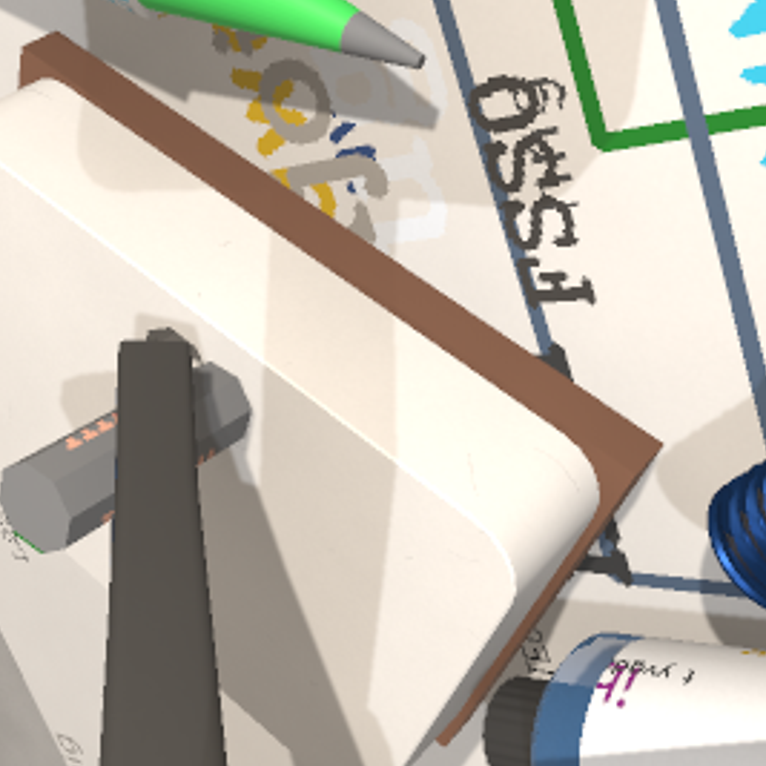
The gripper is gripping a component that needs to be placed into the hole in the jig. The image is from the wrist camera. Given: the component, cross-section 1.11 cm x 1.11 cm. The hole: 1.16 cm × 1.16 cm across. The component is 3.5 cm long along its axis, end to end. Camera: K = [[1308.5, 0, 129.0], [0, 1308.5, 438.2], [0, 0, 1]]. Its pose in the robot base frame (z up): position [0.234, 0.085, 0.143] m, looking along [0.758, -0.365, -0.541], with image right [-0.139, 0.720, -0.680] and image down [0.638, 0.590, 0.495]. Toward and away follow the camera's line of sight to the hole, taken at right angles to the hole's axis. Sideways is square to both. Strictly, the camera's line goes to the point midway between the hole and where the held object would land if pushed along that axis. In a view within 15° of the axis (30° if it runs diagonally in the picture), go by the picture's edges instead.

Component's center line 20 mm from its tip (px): (118, 459)
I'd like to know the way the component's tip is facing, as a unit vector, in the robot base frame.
[0.18, 0.01, -0.98]
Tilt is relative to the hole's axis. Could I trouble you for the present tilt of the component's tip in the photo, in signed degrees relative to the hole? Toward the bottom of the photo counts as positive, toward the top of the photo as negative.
+5°
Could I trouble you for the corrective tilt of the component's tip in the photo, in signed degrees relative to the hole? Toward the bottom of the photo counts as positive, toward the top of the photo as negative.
-5°
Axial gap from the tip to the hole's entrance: 1 mm
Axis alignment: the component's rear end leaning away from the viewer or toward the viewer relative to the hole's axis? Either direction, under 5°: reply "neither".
Toward
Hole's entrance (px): (175, 366)
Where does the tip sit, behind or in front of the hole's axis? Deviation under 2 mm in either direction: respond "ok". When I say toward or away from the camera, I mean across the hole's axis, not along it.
In front
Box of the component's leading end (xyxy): [182, 362, 250, 442]
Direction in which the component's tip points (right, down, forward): [0.65, -0.37, 0.66]
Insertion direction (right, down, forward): [0.68, -0.49, 0.54]
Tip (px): (216, 403)
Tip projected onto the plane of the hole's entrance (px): (221, 399)
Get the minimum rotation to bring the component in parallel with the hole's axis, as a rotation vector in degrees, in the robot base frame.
[0, 10, 0]
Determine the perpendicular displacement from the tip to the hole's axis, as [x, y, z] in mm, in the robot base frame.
[0.5, -8.4, 0.0]
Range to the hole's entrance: 18.1 cm
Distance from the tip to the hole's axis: 8 mm
